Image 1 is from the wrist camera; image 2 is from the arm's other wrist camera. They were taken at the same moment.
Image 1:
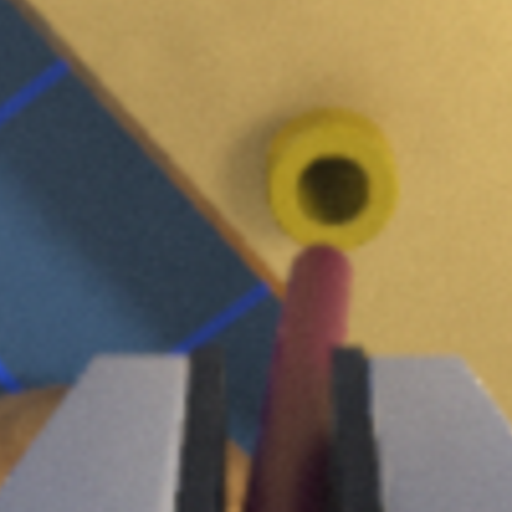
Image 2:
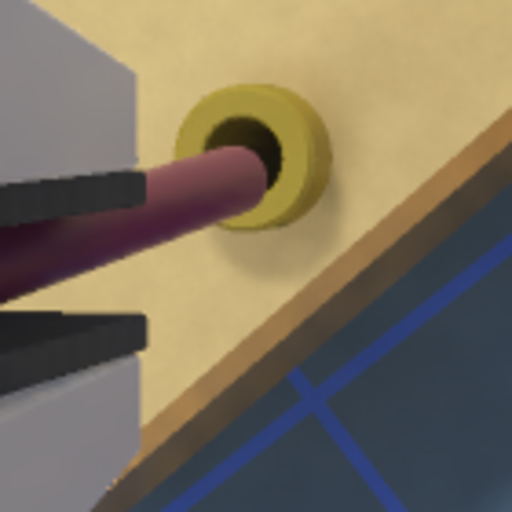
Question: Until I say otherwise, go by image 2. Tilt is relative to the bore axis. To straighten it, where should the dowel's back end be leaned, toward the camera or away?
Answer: It should be leaned toward the camera.

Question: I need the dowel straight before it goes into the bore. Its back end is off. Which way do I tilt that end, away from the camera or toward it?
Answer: Toward the camera.

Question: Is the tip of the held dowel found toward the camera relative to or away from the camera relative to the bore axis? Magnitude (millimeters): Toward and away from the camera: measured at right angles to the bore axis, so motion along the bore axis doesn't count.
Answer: 2 mm toward

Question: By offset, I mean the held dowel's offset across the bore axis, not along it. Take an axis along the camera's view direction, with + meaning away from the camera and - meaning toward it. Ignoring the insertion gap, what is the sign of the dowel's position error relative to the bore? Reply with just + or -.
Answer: -

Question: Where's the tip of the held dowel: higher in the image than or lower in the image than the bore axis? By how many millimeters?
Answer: 1 mm lower

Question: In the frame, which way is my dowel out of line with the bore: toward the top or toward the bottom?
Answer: bottom

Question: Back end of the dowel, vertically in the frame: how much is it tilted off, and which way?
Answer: 4°, down

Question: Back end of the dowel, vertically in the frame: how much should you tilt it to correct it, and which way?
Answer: 4°, up
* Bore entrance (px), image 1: [332, 191]
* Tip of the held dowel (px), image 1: [321, 273]
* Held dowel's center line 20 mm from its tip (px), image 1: [302, 400]
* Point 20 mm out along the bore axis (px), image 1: [343, 311]
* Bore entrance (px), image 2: [242, 158]
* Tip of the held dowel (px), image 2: [234, 180]
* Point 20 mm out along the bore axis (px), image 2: [138, 168]
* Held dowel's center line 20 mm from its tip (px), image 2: [100, 224]
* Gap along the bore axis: 9 mm
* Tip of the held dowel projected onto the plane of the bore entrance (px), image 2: [276, 174]
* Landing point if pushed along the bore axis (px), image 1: [317, 221]
